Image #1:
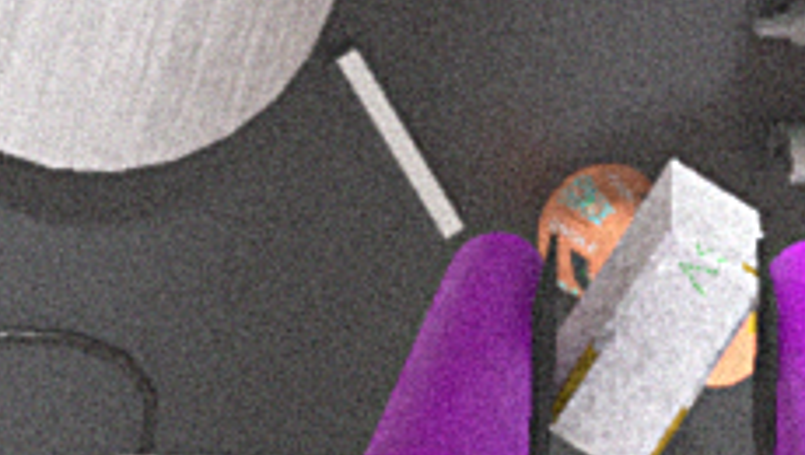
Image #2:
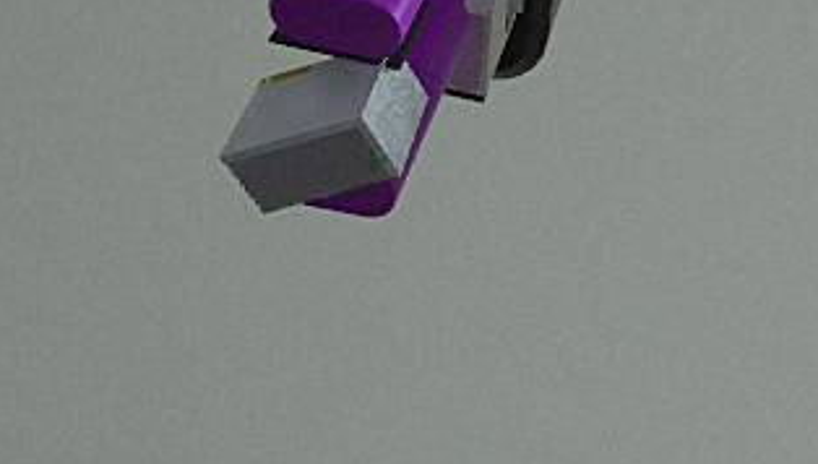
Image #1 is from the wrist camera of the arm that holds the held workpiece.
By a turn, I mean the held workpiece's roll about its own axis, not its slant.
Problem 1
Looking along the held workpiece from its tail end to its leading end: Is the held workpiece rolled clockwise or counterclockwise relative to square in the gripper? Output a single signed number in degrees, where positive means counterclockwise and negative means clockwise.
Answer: -31

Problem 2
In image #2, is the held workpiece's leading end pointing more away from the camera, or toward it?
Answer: toward
